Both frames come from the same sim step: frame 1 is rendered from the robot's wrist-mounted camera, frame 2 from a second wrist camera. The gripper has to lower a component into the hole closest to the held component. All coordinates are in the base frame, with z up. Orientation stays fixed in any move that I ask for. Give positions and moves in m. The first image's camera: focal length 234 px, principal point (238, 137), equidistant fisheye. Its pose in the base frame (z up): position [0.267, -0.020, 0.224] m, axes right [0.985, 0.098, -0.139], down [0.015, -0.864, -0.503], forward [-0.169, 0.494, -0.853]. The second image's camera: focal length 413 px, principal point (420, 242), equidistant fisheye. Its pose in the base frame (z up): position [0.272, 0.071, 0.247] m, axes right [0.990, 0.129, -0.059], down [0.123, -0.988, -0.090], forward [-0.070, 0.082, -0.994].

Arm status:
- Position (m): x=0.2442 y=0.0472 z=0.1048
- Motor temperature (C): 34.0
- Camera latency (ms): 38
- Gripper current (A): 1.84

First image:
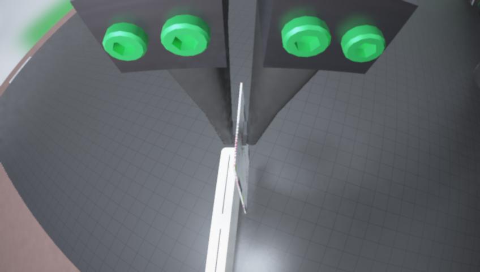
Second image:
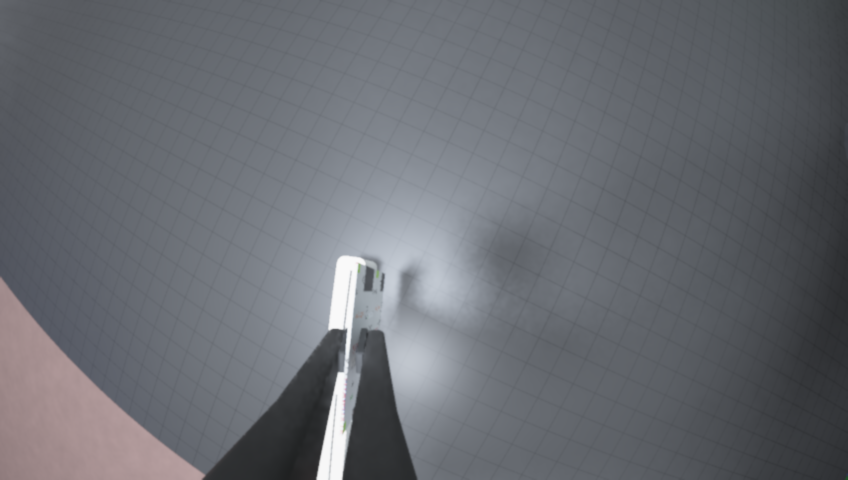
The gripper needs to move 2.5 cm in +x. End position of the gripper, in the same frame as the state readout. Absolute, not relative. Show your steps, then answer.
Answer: Now at x=0.2442 y=0.0472 z=0.1048
Move by x=0.0250 y=0.0000 z=0.0000
x: 0.2442 + 0.0250 = 0.2692
y: 0.0472 + 0.0000 = 0.0472
z: 0.1048 + 0.0000 = 0.1048
Answer: x=0.2692 y=0.0472 z=0.1048
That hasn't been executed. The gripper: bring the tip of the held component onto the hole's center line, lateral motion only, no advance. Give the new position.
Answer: x=0.2255 y=0.0464 z=0.1048
